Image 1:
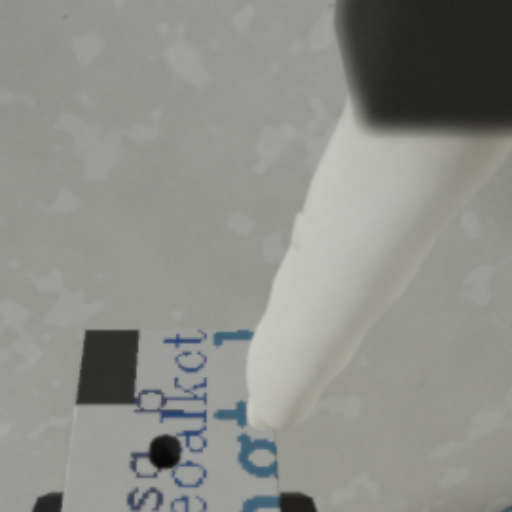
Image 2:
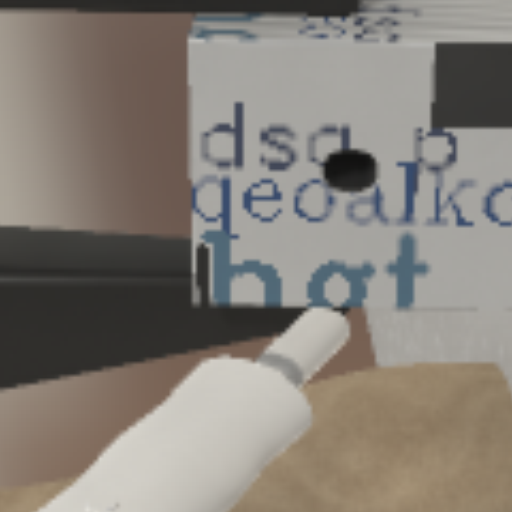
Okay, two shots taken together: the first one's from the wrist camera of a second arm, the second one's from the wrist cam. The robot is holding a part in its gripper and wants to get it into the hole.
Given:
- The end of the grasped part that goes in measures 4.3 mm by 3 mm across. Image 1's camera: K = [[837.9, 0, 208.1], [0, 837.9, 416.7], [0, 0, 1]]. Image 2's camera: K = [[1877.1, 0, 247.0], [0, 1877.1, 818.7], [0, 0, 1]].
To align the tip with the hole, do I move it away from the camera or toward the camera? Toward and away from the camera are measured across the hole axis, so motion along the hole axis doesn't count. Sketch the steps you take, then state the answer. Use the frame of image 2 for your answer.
Image 2: tip at [328, 324], hole at [350, 170]
Image 1: tip at [262, 409], hole at [165, 451]
Let g be the gap along the axis, d the offset away from image 2's camera, and s the offset to the right in image 2
s ≈ -1.1 mm
In image 2 it looks 12.4 mm out along the axis: 0.31 g + 0.95 d + 0.01 s = 12.4
In image 1 it looks 3.5 mm out along the axis: 0.6 g - 0.1 d + 0.8 s = 3.5
Solving: g = 9.0 mm, d = 10.1 mm
=> Toward
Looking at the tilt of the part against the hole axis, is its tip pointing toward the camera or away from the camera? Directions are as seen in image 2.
Toward
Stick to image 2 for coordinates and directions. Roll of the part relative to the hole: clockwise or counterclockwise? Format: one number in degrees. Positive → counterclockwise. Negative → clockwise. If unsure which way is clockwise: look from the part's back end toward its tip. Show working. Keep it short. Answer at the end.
Across its tip, its midline runs from [306, 317] to [350, 331]
Matched to the hole, that would run from [305, 319] to [350, 329]
So it's rolled about 6° clockwise
=> -6
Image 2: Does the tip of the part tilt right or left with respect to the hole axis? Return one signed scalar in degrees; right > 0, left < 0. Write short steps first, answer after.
Tip at [328, 324]
30 mm back along its center line: [152, 493]
If it were straight, that would be at [317, 485]
The difference has a component of 166.0 px left
At about 13.56 px/mm, that's 166.0 / 13.56 = 12.2 mm
Its back end leans asin(12.2 / 30) = 24° that way, so its tip points right
=> 24
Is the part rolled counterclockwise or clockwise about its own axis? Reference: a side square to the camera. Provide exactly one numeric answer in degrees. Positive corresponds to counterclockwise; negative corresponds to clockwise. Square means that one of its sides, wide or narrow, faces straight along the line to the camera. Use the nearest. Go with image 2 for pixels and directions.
35
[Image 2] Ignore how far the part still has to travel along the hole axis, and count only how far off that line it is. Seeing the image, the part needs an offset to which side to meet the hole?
The right
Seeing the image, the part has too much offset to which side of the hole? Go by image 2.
The left
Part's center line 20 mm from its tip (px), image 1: [298, 342]
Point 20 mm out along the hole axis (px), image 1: [156, 320]
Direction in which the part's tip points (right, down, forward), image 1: [-0.08, 0.25, 0.96]
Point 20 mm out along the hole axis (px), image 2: [345, 254]
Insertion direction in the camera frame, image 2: [0.06, -0.60, 0.80]
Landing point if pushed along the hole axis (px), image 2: [330, 285]
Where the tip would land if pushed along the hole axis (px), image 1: [258, 462]
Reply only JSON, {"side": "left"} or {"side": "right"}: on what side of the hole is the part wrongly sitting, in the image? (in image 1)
{"side": "right"}
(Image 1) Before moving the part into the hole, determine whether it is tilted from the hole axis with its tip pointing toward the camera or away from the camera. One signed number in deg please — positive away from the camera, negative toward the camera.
24
